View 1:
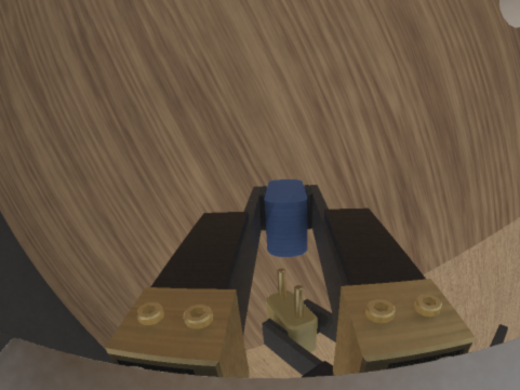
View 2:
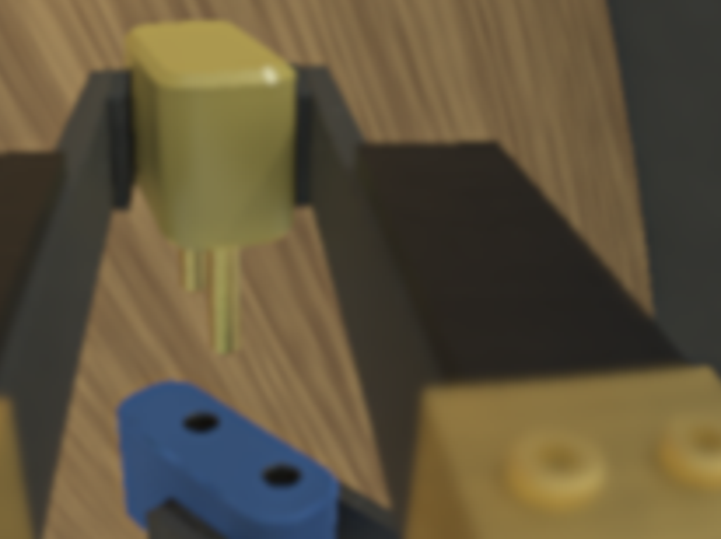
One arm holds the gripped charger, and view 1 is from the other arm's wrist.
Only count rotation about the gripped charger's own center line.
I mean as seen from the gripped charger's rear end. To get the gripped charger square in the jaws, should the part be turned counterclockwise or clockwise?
clockwise
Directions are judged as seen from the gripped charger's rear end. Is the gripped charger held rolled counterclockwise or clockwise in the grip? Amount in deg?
14° counterclockwise
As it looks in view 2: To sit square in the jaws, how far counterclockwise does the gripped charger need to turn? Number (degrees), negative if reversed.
-14
